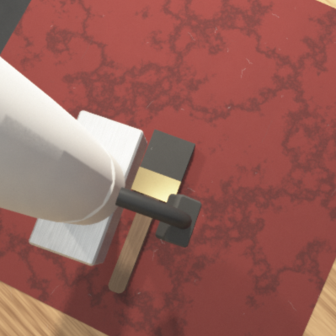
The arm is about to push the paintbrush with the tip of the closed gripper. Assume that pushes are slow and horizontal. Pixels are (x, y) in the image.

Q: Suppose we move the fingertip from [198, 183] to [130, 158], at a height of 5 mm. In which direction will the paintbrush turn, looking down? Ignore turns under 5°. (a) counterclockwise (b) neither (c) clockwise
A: a
